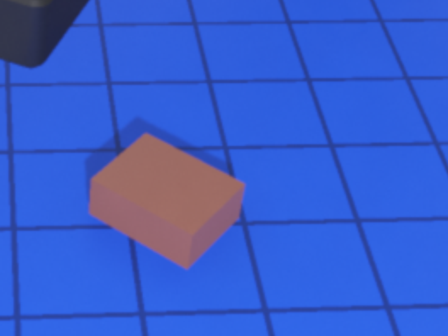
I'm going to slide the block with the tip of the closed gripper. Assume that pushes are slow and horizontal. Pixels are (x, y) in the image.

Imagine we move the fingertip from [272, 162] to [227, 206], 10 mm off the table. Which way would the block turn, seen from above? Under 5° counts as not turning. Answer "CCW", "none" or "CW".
CW
